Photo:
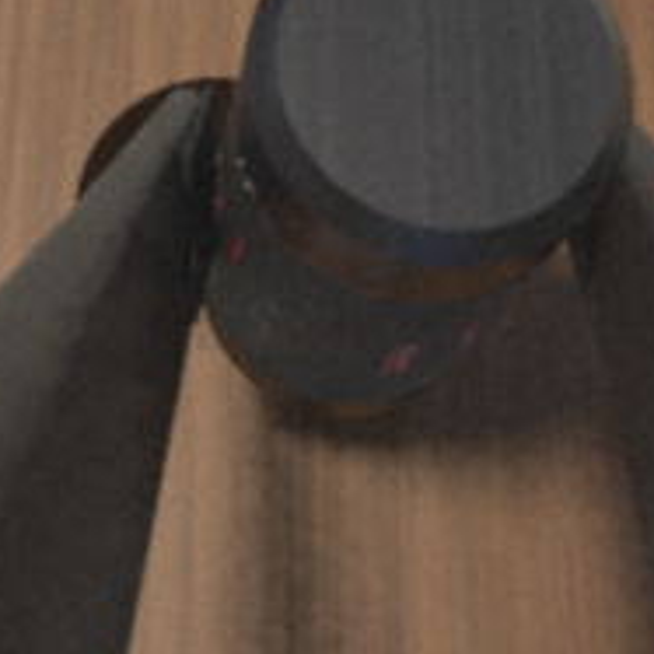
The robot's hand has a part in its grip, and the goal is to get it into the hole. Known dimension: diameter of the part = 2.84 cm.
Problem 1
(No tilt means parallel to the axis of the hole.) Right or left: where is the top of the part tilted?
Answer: right
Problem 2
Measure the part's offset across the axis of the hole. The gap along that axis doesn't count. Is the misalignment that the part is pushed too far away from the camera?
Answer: No
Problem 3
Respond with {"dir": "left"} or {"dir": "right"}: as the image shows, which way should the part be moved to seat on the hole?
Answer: {"dir": "left"}
